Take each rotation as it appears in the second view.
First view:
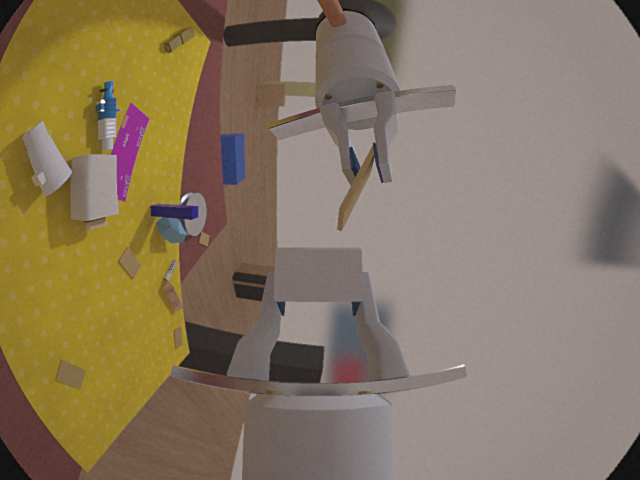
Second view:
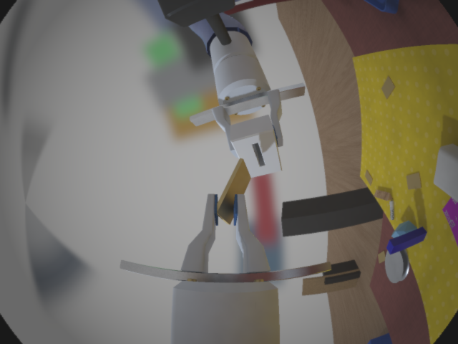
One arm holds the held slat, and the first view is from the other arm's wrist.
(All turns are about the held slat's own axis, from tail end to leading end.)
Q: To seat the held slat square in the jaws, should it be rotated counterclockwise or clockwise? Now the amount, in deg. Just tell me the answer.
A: 21° clockwise
